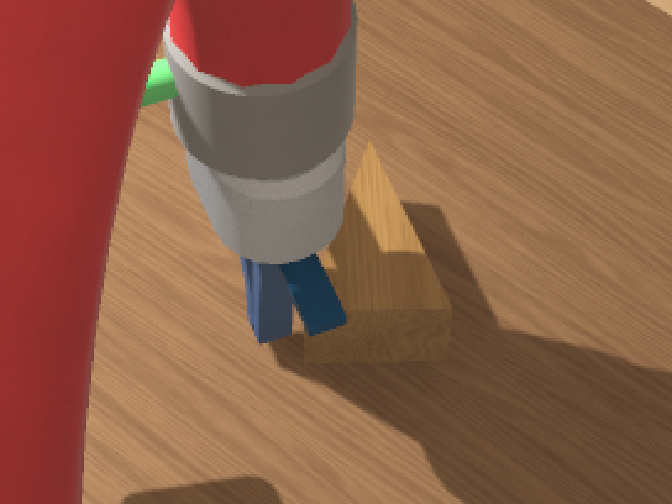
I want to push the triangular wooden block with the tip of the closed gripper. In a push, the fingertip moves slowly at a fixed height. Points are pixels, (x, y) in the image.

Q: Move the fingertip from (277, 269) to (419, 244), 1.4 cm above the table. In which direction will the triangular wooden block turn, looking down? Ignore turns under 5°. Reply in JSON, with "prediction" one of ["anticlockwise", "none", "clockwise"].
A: {"prediction": "clockwise"}
